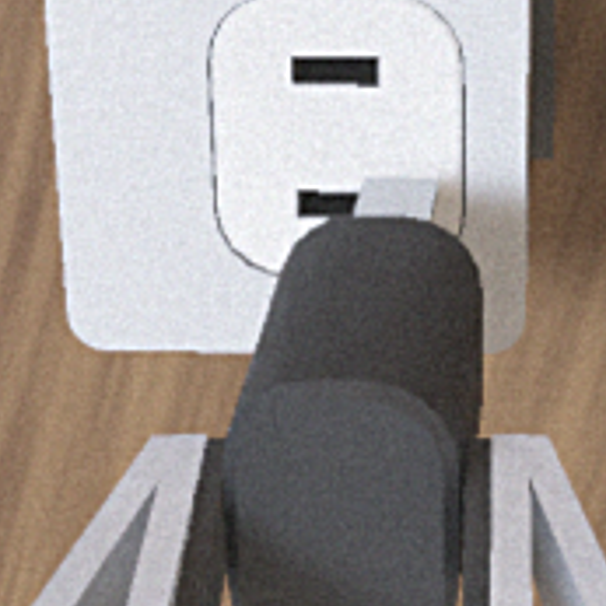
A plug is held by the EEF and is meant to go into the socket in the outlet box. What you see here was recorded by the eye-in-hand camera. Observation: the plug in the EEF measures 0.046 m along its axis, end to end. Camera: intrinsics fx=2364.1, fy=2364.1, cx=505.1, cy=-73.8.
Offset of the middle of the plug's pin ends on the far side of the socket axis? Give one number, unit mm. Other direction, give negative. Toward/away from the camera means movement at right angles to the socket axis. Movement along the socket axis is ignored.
8.5
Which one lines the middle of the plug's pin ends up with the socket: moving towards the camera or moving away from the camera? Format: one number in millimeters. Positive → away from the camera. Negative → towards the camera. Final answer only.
-8.5
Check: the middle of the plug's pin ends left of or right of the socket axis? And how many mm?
right, 7.1 mm
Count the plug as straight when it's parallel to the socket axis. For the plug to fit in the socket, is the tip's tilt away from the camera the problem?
Yes
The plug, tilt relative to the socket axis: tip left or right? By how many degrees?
right, 2°
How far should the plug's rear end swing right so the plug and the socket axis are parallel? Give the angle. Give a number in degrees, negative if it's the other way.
2
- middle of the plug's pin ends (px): [402, 251]
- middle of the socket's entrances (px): [337, 138]
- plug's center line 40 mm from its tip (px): [349, 492]
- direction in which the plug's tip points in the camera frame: [0.05, -0.29, 0.96]
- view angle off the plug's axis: 25°
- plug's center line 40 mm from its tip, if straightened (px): [367, 520]
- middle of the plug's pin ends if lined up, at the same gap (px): [335, 151]
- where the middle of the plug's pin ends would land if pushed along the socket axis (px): [403, 238]
